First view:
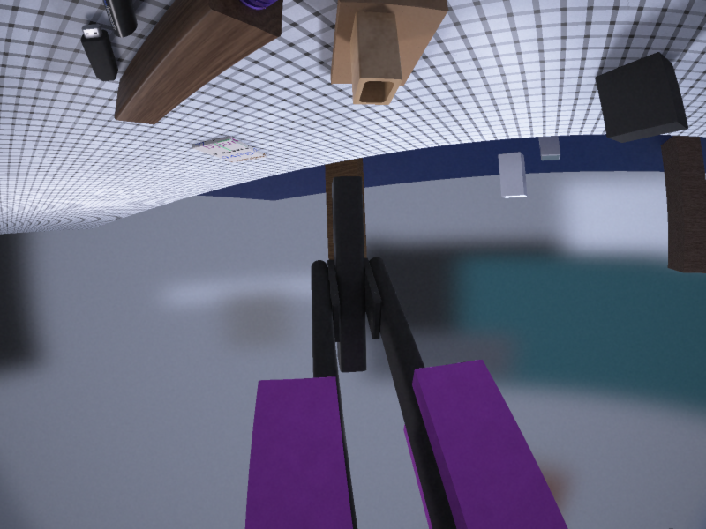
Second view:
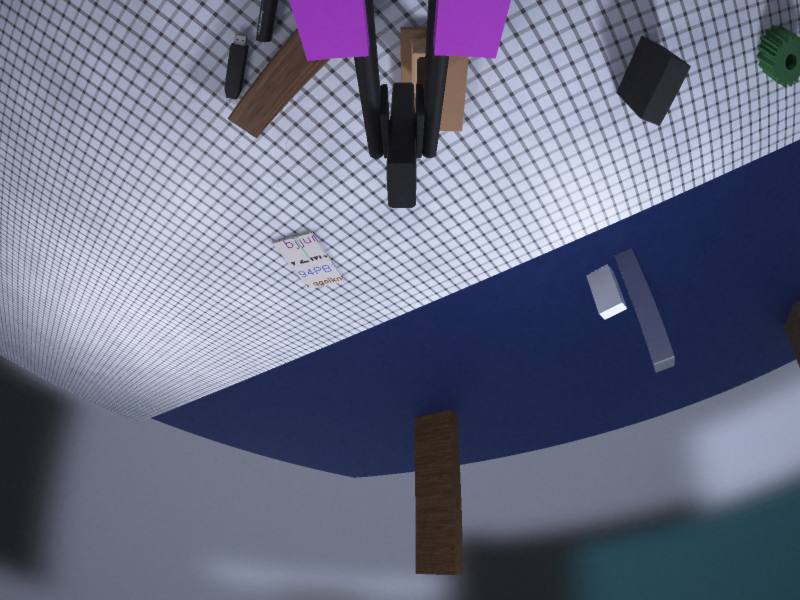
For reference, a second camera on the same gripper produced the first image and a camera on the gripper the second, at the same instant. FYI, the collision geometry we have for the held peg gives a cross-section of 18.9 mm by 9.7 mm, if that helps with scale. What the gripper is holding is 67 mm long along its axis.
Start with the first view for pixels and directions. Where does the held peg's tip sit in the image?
(345, 181)
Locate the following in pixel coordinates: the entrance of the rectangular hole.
(375, 92)
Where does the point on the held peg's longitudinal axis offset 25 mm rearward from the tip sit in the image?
(347, 250)
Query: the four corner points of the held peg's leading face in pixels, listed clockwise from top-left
(333, 176), (362, 176), (356, 184), (331, 185)
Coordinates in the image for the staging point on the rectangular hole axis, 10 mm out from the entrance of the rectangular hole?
(377, 116)
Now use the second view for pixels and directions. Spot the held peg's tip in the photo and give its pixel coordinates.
(403, 100)
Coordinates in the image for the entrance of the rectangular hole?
(426, 73)
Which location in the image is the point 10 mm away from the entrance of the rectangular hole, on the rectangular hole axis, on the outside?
(427, 80)
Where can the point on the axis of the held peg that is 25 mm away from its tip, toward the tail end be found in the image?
(402, 125)
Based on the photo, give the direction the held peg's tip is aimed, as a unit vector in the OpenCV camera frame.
[0.02, -0.82, 0.57]
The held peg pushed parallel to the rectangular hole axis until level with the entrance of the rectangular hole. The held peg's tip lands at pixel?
(403, 74)
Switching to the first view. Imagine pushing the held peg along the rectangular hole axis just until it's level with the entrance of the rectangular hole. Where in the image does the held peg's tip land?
(342, 92)
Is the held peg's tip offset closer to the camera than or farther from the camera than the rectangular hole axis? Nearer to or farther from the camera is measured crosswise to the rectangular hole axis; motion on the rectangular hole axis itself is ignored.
Closer
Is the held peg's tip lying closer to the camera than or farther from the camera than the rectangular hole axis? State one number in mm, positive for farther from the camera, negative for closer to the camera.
-1.2
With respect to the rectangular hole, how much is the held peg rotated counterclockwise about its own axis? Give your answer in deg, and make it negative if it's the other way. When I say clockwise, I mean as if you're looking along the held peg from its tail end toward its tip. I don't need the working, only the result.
0
